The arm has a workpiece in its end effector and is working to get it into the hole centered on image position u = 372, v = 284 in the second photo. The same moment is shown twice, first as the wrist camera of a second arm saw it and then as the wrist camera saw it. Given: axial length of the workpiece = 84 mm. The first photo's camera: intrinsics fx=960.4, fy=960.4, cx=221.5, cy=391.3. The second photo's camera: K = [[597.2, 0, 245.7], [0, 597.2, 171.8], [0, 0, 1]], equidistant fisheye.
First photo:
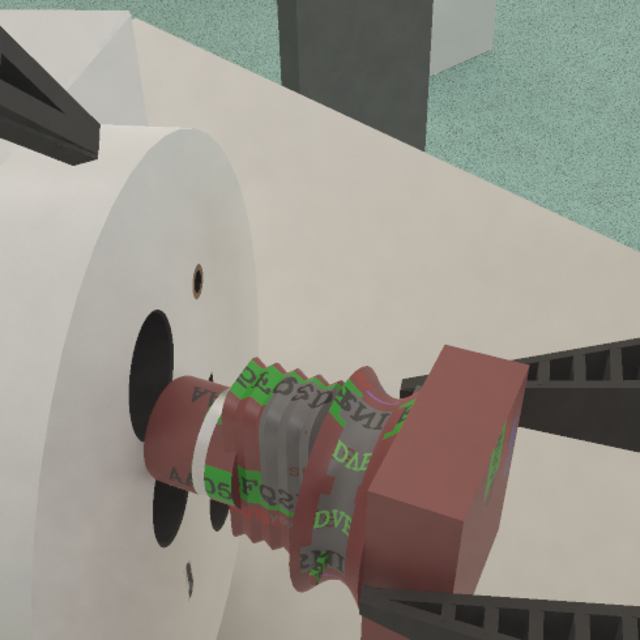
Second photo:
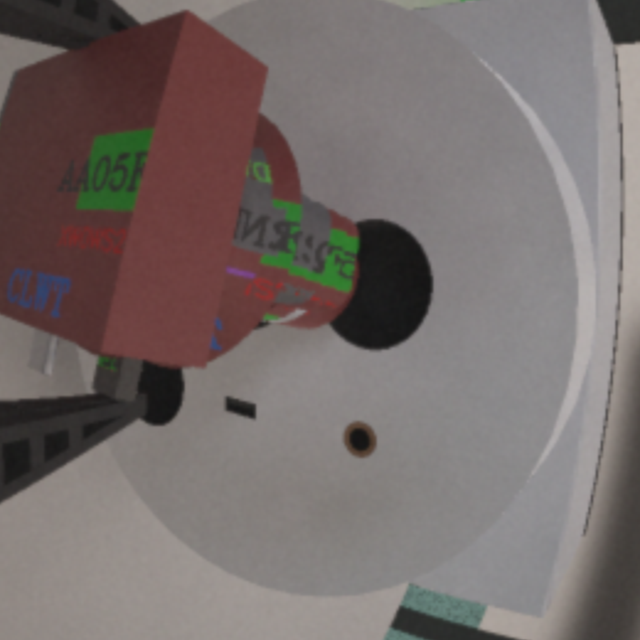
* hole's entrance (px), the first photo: (152, 376)
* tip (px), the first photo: (170, 426)
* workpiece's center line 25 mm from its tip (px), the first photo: (255, 453)
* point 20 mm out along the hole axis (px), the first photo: (228, 384)
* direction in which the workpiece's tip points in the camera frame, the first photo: [-0.89, -0.26, 0.38]
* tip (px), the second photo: (313, 276)
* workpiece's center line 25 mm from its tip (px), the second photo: (255, 255)
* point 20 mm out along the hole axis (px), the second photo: (330, 288)
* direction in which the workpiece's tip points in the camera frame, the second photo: [0.64, 0.33, 0.70]
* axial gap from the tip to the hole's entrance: 3.1 mm
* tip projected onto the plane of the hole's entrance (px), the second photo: (319, 276)
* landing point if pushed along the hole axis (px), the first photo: (159, 425)
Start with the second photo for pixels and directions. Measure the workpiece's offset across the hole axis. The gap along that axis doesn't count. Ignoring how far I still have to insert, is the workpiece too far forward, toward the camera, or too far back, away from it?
It's too far back.
